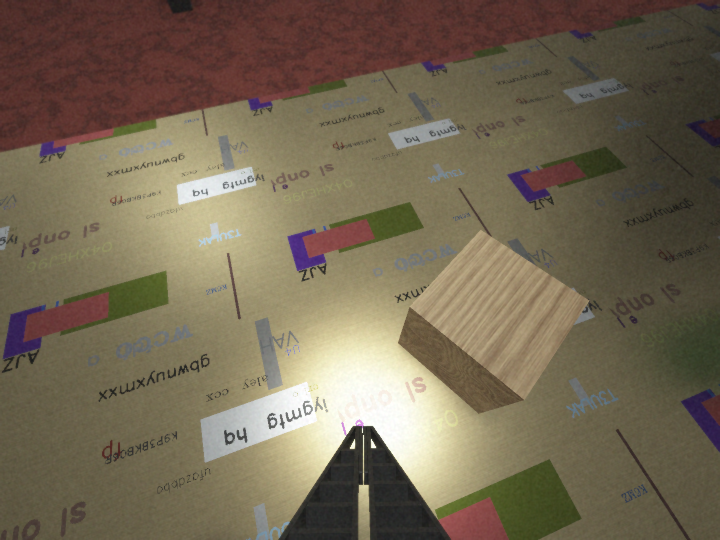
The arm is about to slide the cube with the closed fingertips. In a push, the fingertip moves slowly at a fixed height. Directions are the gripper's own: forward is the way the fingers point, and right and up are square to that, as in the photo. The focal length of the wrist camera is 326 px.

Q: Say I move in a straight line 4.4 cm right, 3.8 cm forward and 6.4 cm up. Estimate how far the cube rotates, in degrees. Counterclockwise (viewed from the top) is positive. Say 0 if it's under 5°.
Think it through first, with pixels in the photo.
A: The push goes from (362, 430) to (443, 273).
In the photo, it goes mostly up.
The center of mass is at (479, 324). Projected to the push's height, it's at (493, 310).
The push's line passes left of the center of mass.
Pushing up, left of the center of mass, turns it clockwise.
Answer: -37
